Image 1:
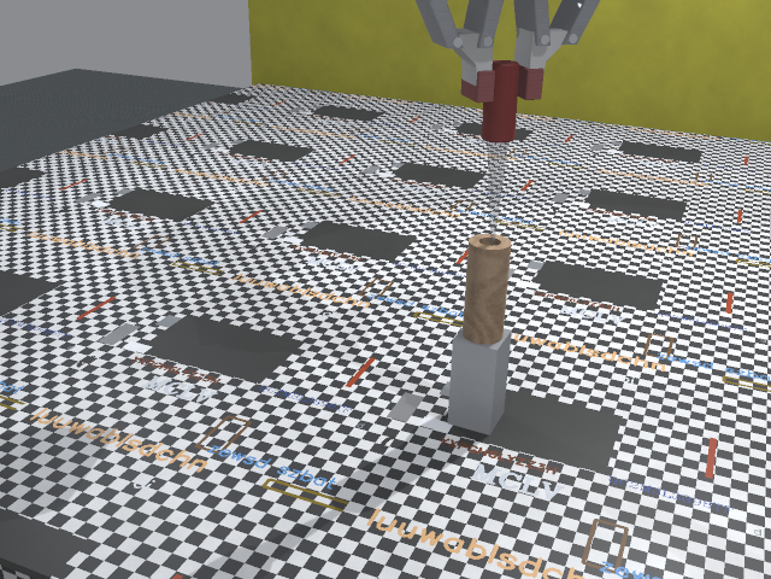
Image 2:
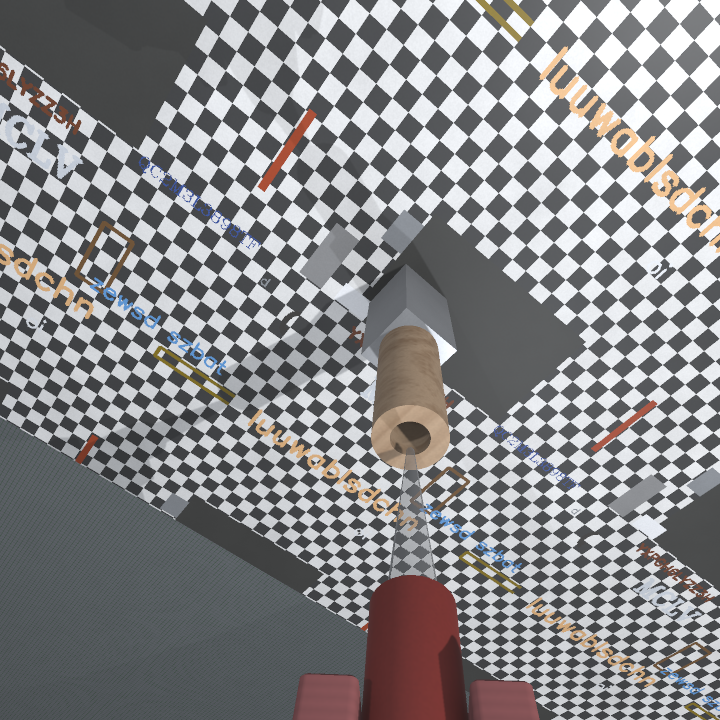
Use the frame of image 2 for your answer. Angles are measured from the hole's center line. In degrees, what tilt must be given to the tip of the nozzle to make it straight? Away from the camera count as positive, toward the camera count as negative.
-3°
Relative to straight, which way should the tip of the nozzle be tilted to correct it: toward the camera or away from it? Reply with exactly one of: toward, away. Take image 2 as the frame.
toward
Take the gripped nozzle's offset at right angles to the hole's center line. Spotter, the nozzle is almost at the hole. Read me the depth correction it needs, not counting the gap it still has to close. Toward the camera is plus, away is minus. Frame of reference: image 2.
+2.9 mm
